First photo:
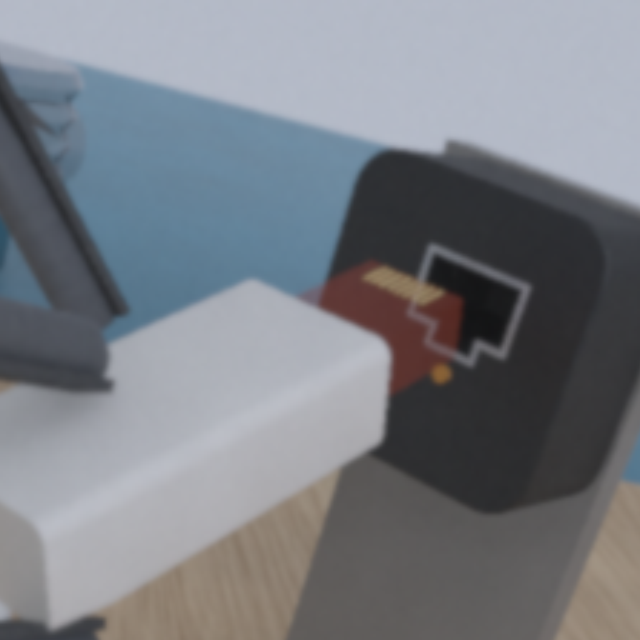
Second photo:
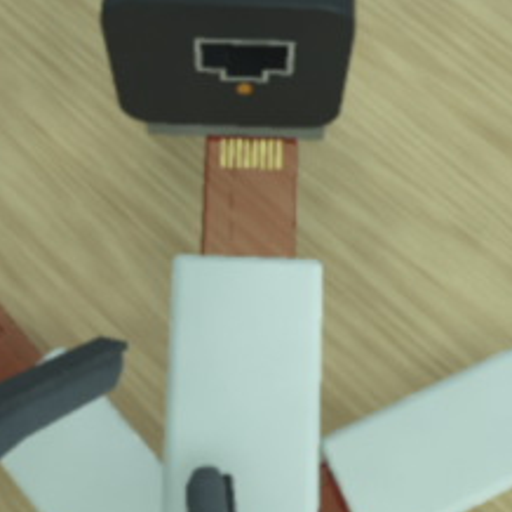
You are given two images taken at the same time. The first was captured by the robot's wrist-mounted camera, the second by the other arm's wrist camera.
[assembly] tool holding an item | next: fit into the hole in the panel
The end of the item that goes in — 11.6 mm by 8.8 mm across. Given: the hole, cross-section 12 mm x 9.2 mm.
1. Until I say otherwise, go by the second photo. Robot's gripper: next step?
Swing the item's tail end 19° towards the camera, pivoting on its tip. Move the item 1.4 mm left. Then push it straight in.

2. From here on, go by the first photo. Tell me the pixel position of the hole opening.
(467, 300)

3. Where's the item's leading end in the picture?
(414, 307)

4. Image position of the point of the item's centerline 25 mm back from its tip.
(242, 398)

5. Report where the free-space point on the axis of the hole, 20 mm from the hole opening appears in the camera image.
(359, 303)

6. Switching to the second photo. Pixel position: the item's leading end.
(252, 139)

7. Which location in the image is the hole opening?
(244, 56)

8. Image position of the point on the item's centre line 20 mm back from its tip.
(246, 298)

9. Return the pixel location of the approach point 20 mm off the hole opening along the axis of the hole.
(238, 193)

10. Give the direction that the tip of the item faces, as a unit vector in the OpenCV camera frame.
[0.04, -0.98, 0.20]

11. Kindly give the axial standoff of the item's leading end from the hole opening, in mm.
12.4

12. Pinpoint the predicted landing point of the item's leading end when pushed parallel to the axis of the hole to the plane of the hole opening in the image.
(254, 57)

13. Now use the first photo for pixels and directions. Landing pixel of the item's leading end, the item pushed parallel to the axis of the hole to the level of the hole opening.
(477, 306)

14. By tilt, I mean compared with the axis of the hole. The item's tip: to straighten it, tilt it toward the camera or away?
Away, by 8°.

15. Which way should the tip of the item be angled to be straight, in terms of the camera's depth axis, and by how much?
Away from the camera, 8°
